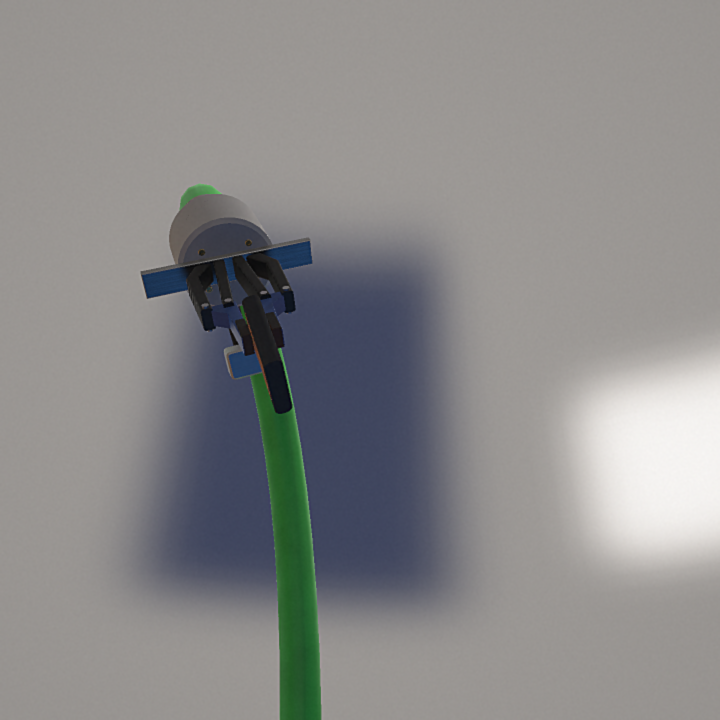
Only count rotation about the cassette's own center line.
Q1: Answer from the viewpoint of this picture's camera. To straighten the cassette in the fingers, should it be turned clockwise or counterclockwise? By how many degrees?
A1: clockwise, 6 degrees

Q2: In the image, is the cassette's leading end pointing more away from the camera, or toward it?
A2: toward

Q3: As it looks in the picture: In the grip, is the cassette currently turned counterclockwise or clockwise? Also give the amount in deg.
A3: counterclockwise, 6 degrees
